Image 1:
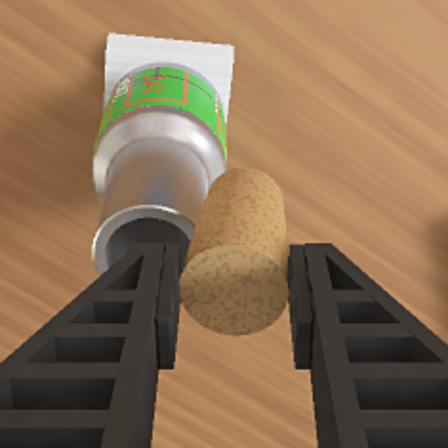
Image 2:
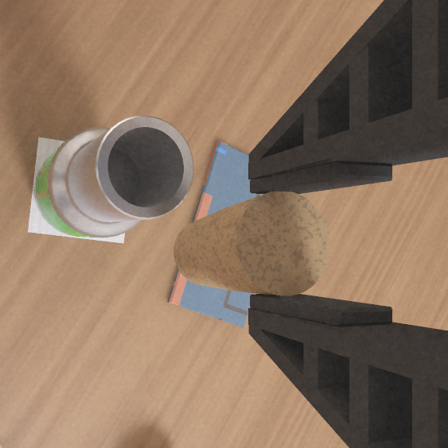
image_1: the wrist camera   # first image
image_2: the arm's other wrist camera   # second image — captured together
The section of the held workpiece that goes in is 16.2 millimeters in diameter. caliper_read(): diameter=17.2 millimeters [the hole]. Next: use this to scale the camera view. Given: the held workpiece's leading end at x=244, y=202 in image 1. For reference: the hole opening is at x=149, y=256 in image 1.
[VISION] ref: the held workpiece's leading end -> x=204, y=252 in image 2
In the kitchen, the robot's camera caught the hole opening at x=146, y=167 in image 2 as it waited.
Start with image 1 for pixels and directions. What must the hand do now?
Tilt the held workpiece's back end 6° right, pivoting on its leading end. Shift the held workpiece 17.6 mm left and 13.5 mm away from the camera. Then push it straight in.

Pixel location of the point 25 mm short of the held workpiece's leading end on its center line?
x=235, y=279

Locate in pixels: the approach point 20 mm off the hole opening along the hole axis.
x=142, y=319

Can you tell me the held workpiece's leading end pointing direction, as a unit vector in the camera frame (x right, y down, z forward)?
[0.07, -0.51, 0.86]

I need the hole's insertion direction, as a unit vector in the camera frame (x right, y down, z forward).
[-0.02, -0.51, 0.86]

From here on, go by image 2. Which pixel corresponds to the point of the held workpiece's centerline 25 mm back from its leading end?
x=271, y=244

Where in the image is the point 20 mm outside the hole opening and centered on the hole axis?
x=186, y=153

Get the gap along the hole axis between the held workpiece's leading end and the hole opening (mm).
1.8 mm

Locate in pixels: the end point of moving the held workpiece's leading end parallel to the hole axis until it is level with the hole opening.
x=200, y=252

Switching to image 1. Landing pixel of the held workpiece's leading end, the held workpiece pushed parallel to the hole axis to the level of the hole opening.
x=244, y=197

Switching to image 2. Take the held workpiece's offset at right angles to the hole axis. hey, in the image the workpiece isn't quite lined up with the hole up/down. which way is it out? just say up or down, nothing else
down

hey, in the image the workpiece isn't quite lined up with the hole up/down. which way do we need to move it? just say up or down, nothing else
up

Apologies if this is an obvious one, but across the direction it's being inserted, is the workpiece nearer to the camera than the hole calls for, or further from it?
further

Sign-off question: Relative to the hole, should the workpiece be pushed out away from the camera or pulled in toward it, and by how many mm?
In toward the camera, 10.7 mm
